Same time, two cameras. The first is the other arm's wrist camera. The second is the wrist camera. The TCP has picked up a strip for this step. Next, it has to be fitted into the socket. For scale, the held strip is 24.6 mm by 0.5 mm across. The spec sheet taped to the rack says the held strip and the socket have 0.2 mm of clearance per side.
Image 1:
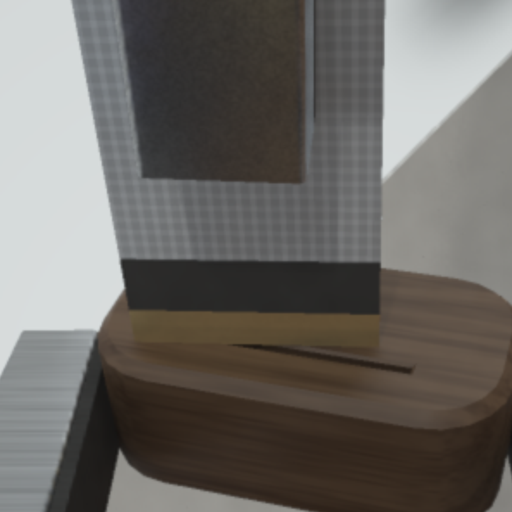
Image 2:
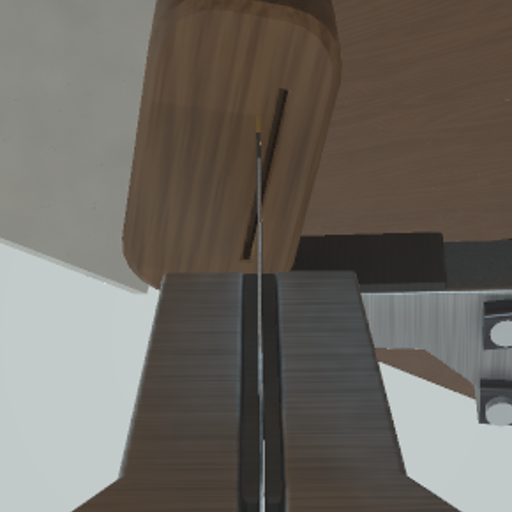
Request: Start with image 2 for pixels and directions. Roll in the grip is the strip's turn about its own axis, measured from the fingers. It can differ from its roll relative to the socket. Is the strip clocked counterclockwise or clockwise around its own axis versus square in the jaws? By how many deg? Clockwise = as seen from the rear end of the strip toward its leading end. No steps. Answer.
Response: 0°
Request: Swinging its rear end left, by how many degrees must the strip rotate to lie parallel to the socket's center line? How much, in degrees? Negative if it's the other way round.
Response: 0
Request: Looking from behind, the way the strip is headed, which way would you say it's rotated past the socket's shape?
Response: Counterclockwise.
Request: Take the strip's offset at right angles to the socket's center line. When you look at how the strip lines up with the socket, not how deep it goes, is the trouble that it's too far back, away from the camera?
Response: Yes
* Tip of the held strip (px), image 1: x=255, y=342
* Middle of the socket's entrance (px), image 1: x=287, y=349
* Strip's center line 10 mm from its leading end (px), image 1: x=248, y=259
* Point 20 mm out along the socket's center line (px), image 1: x=277, y=170
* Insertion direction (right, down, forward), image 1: [0.04, 0.72, 0.69]
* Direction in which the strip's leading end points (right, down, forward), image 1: [0.04, 0.72, 0.69]
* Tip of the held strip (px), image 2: x=259, y=203
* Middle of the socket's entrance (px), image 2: x=263, y=180
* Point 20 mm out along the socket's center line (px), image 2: x=265, y=272
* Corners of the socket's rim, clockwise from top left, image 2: x=279, y=91, x=288, y=92, x=249, y=260, x=242, y=259
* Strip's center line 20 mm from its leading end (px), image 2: x=260, y=297
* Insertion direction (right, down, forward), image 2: [0.00, -0.63, 0.78]
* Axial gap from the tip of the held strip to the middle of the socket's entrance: 0.2 mm
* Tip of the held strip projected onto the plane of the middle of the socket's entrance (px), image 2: x=259, y=202
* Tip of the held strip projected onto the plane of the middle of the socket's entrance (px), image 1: x=256, y=344
